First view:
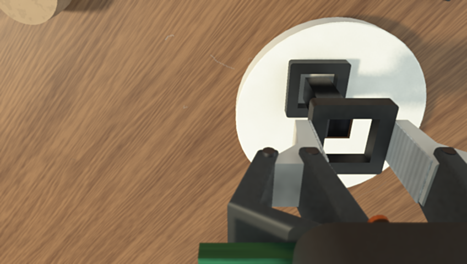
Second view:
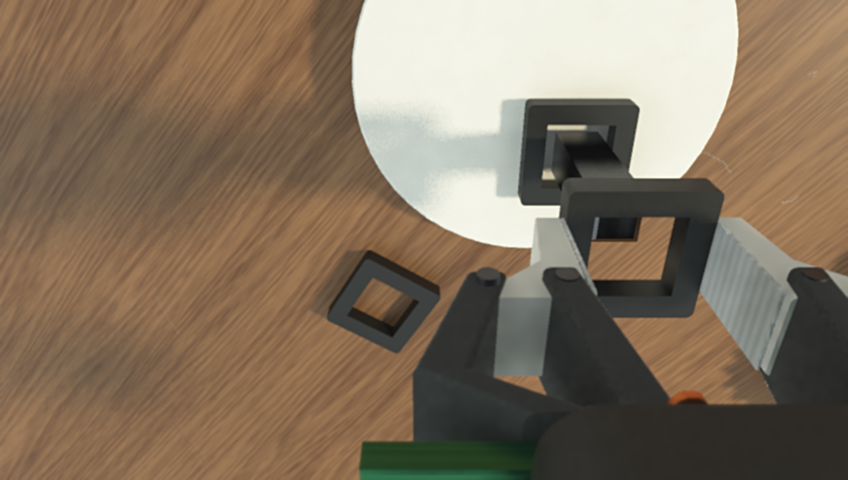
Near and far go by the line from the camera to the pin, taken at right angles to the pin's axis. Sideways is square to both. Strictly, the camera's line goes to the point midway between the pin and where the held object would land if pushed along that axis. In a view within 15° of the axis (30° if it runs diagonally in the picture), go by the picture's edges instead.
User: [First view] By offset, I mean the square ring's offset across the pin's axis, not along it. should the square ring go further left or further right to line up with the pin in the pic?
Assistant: further left
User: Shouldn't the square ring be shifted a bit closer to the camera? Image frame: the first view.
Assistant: No
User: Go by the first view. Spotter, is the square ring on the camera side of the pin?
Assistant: Yes
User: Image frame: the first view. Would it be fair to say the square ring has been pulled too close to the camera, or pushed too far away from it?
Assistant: pulled
